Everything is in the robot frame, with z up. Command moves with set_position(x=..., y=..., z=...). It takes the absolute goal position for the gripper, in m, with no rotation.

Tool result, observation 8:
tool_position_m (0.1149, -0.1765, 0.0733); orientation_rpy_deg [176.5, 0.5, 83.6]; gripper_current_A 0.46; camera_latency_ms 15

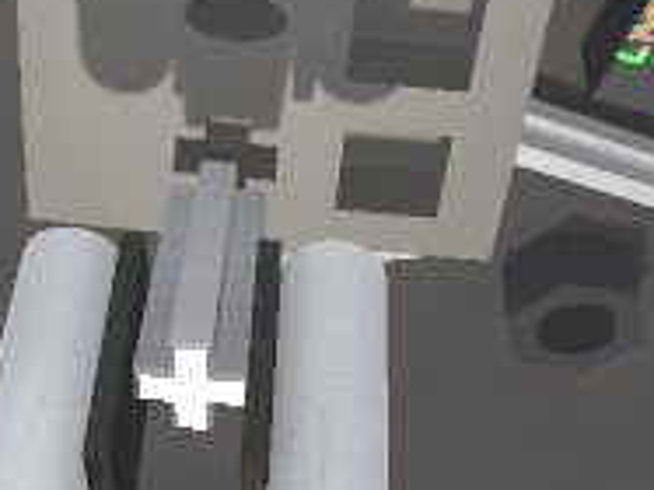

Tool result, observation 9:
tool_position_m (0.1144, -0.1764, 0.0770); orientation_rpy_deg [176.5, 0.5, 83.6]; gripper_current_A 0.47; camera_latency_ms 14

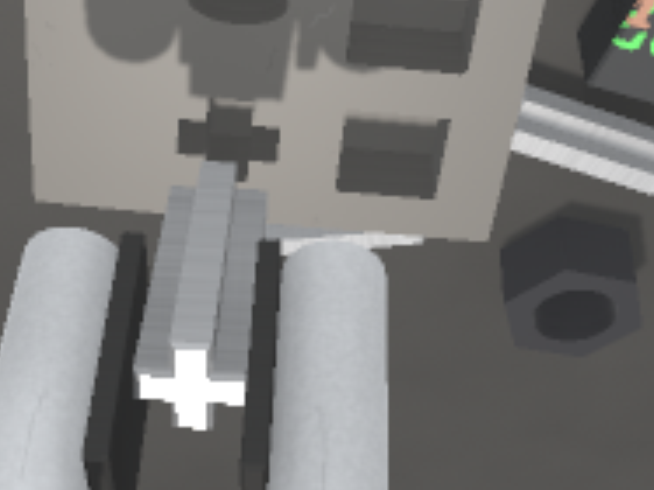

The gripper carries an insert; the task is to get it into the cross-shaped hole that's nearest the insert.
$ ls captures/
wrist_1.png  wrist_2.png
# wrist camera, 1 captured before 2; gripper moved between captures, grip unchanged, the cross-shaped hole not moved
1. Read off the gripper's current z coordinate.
0.0770 m
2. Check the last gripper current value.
0.47 A
